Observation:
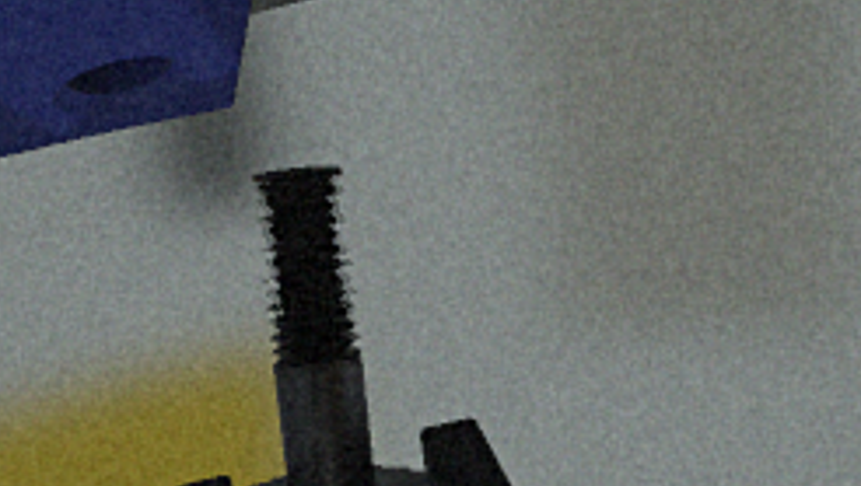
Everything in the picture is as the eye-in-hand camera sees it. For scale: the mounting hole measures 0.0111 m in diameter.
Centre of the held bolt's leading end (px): [296, 170]
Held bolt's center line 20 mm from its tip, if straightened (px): [339, 351]
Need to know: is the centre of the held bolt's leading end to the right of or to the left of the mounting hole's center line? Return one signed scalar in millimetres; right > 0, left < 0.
16
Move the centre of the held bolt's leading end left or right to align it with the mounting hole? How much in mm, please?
16 mm left
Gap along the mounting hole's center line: 11 mm
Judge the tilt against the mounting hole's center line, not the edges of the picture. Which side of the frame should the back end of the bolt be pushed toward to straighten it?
Right
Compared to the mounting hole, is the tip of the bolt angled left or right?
Right.
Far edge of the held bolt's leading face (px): [295, 174]
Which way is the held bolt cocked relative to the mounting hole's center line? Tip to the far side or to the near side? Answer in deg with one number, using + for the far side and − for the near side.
-11
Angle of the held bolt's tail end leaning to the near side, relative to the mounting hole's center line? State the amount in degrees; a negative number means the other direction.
-11
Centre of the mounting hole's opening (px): [123, 87]
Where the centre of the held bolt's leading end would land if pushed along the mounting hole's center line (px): [273, 74]
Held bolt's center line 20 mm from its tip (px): [316, 355]
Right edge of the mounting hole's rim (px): [176, 74]
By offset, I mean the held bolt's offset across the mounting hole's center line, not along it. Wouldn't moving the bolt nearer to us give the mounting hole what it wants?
Yes
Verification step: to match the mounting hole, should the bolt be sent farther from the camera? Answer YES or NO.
NO
